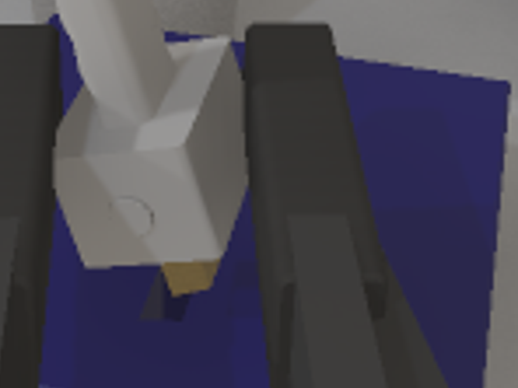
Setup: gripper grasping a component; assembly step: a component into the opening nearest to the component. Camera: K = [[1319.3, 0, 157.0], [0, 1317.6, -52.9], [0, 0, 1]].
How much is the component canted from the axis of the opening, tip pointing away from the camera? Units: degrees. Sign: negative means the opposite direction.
-8
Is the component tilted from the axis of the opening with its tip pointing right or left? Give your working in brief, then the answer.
Tip at (200, 269)
30 mm back along its center line: (117, 34)
If it were straight, that would be at (201, 44)
The difference has a component of 84.0 px left
At about 10.06 px/mm, that's 84.0 / 10.06 = 8.3 mm
Its rear end leans asin(8.3 / 30) = 16° that way, so its tip points right
So: Right
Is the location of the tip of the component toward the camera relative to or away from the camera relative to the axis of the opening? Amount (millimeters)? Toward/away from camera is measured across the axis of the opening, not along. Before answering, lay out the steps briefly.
Tip at (200, 269), opening at (170, 292)
Gap along the axis ≈ 3.3 mm
Pushed straight in, it lands at (200, 290)
Its miss has a component of 1.9 px away from the camera
Scale that way ≈ 6.66 px/mm
Offset = 1.9 / 6.66 = 0.3 mm
So: Away, 0.3 mm
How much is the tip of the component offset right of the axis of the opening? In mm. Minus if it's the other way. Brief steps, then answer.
Tip at (200, 269), opening at (170, 292)
Gap along the axis ≈ 3.3 mm
Pushed straight in, it lands at (200, 290)
Its miss has a component of 29.8 px right
Scale that way ≈ 9.04 px/mm
Offset = 29.8 / 9.04 = 3.3 mm
So: +3.3
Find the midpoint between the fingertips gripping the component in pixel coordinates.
(152, 75)
